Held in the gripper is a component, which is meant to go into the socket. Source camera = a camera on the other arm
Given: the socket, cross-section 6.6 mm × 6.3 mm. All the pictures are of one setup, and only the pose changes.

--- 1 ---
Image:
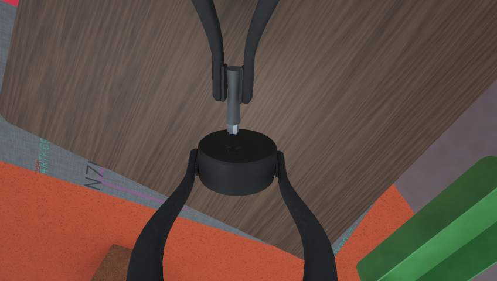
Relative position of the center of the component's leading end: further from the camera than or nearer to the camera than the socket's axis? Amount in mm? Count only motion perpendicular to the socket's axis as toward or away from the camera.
0.2 mm nearer

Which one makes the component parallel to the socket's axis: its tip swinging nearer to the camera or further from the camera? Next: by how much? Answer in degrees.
0°

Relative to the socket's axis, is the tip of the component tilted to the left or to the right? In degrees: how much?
0°

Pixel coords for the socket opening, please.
[232, 148]

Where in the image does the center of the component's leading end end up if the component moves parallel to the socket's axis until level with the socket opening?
[232, 149]

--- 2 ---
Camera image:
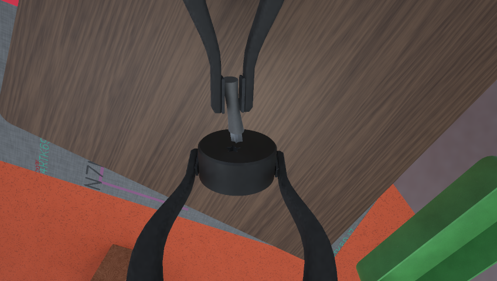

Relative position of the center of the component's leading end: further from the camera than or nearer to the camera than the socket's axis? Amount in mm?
0.0 mm

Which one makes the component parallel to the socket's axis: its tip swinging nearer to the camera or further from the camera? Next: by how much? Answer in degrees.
2° nearer

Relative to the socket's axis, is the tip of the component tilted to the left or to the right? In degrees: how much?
8° right

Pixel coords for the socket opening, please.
[232, 148]

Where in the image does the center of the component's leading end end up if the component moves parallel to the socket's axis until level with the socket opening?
[237, 148]

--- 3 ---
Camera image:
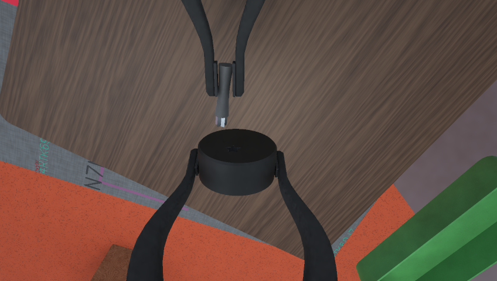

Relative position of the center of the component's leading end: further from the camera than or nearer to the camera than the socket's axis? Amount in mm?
8.6 mm further

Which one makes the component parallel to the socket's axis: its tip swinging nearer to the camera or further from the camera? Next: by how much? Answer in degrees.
2° further

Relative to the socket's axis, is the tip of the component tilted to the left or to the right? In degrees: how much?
5° left

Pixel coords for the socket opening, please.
[232, 148]

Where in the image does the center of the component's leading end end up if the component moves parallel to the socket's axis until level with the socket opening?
[220, 140]

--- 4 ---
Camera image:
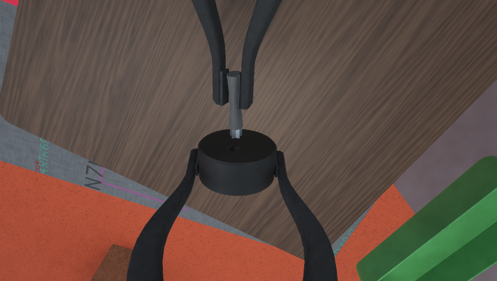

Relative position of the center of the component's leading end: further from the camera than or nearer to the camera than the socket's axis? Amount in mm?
0.1 mm further

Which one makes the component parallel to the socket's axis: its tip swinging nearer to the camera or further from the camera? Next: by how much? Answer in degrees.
1° nearer

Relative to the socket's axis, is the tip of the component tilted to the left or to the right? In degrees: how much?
2° right

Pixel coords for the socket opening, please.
[232, 148]

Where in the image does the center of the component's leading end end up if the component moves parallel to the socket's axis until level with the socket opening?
[235, 148]

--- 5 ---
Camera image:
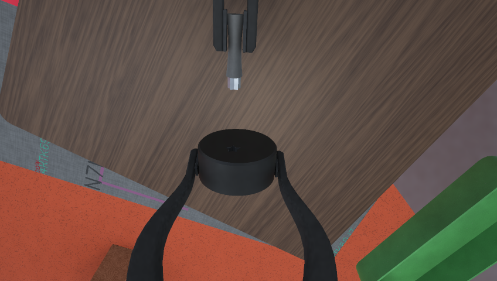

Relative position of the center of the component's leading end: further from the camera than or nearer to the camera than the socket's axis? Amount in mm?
0.0 mm

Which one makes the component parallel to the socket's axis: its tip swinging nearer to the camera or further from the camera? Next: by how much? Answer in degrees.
0°

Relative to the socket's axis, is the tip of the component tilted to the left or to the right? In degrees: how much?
0°

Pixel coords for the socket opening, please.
[232, 148]

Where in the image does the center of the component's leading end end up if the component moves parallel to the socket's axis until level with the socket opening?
[232, 148]

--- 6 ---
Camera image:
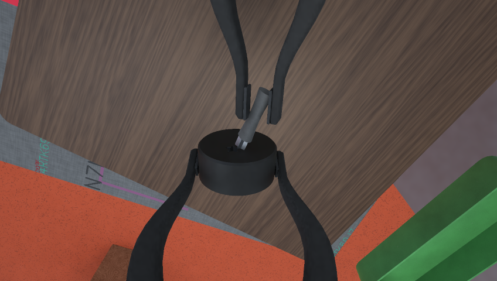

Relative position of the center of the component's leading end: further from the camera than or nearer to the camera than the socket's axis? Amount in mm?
0.1 mm further

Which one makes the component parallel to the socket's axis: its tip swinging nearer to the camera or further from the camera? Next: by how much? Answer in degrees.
1° further

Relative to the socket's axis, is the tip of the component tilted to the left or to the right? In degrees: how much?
21° left

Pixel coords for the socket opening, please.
[232, 148]

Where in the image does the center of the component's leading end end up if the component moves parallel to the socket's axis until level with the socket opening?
[240, 148]

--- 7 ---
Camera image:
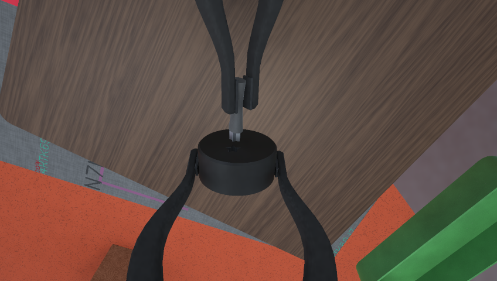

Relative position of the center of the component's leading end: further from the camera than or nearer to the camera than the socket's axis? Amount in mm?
4.5 mm further

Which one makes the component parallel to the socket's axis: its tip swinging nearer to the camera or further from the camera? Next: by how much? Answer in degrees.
0°

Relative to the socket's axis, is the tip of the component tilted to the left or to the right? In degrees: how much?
1° left

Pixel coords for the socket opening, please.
[232, 148]

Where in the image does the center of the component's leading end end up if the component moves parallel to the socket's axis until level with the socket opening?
[235, 144]

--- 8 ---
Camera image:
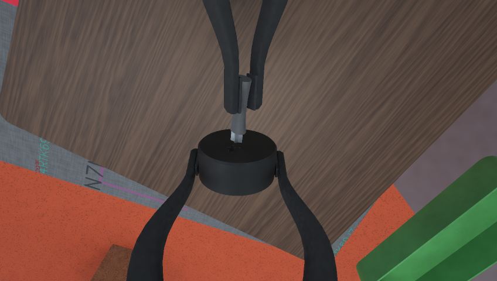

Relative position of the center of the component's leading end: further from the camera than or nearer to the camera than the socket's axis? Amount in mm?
2.3 mm nearer

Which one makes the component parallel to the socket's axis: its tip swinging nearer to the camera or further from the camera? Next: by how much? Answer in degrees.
2° nearer

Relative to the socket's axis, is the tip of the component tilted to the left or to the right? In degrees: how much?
4° left

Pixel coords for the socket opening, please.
[232, 148]

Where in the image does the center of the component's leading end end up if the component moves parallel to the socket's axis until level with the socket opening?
[236, 151]
